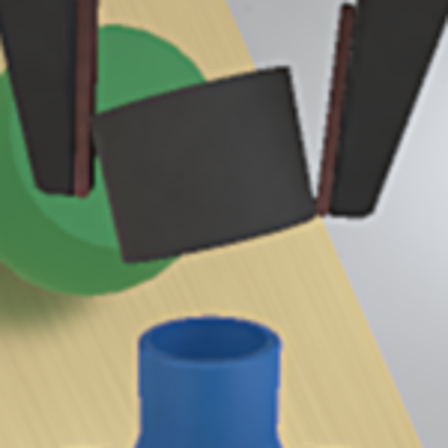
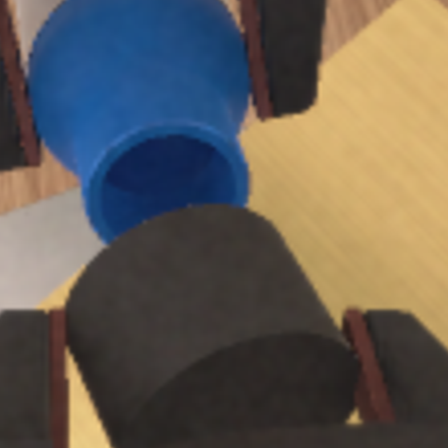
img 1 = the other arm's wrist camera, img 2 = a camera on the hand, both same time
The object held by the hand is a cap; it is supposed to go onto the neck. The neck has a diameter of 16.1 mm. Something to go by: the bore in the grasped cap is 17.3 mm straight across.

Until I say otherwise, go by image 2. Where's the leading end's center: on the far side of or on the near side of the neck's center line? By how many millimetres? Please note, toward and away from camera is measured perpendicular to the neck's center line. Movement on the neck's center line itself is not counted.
4.0 mm to the far side

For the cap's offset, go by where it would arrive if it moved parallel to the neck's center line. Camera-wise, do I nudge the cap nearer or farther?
nearer

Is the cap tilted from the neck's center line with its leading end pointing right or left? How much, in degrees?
11 deg left

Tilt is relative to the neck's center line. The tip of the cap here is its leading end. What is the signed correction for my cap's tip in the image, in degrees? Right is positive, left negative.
11°

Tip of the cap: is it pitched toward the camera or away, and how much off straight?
Toward, 13°

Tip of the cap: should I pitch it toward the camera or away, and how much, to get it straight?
Away, 13°
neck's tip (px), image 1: (208, 338)
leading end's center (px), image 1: (218, 240)
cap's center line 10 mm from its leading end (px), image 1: (199, 149)
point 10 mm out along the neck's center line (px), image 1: (209, 251)
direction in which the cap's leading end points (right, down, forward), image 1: [0.23, 0.94, 0.23]
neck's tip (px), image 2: (167, 195)
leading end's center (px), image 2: (174, 293)
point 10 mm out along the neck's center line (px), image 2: (183, 254)
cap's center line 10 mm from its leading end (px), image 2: (215, 372)
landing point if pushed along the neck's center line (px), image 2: (160, 232)
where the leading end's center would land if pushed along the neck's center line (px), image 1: (217, 325)

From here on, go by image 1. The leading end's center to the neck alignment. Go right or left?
left
